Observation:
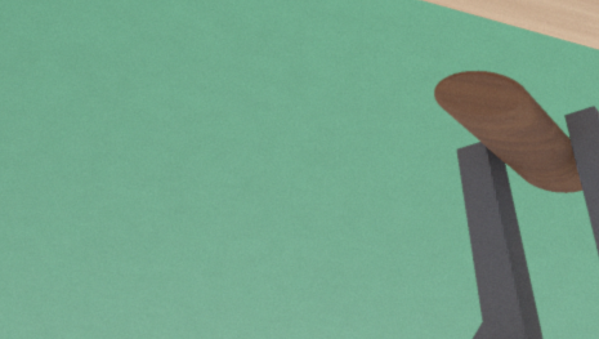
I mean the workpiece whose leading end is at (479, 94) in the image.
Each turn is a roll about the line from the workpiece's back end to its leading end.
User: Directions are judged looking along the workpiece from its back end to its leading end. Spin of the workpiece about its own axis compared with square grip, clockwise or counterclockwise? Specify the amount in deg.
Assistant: counterclockwise, 26 deg

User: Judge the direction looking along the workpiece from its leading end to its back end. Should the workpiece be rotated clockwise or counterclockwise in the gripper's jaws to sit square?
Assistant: counterclockwise
